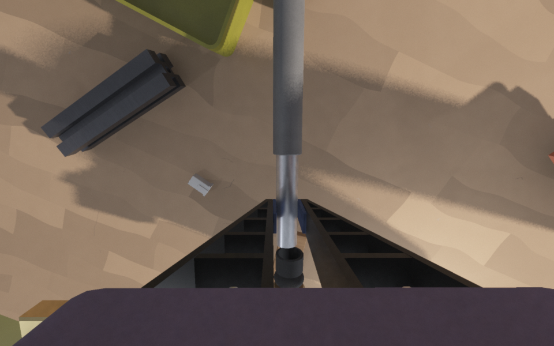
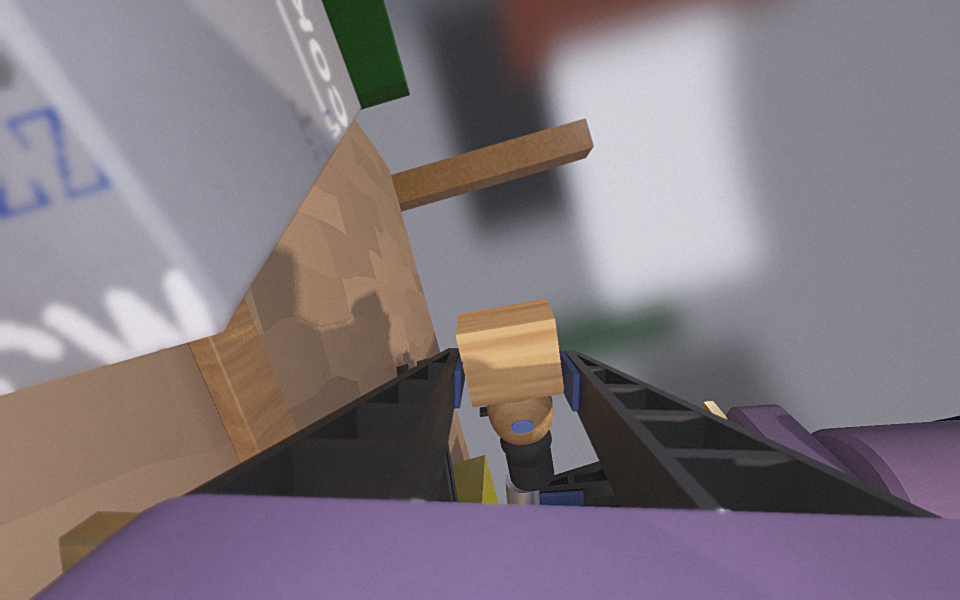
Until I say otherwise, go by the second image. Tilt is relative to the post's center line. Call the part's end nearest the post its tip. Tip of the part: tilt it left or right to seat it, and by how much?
Left by 5.7°
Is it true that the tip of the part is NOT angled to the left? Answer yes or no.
yes
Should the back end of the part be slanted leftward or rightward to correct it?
It should be slanted rightward.
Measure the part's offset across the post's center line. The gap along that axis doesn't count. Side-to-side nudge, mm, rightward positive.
-4.2 mm
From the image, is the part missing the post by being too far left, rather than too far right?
No
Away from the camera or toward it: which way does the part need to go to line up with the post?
away
